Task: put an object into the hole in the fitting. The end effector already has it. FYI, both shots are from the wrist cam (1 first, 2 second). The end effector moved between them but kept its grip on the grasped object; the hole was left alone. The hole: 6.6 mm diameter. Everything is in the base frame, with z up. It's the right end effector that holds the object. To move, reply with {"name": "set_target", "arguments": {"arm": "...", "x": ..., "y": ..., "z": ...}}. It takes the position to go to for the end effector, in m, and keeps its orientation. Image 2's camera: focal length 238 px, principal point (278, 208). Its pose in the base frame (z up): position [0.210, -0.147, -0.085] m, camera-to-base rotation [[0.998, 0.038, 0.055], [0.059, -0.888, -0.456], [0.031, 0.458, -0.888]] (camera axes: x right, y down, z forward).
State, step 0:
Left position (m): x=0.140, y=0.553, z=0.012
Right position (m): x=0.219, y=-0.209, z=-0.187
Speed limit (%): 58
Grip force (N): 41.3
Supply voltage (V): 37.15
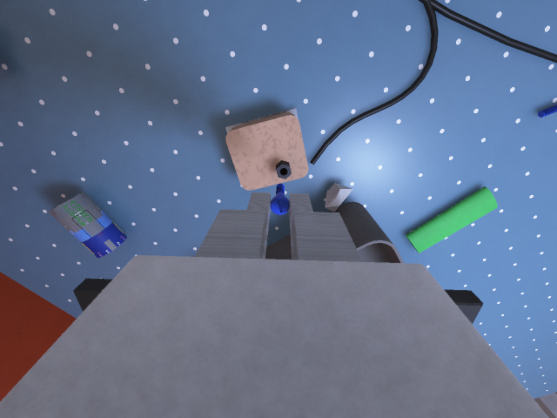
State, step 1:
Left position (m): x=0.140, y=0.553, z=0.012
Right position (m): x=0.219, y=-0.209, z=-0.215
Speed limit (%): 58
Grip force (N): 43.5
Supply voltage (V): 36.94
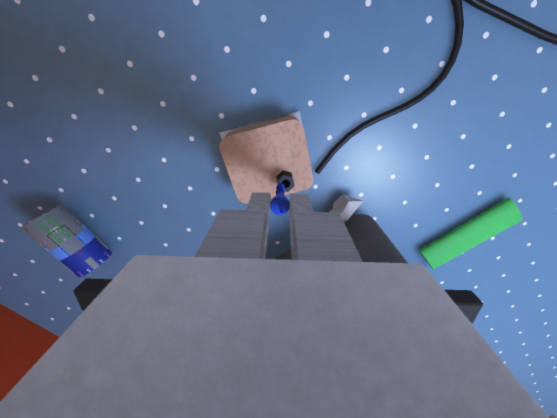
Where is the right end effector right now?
x=0.219, y=-0.209, z=-0.215
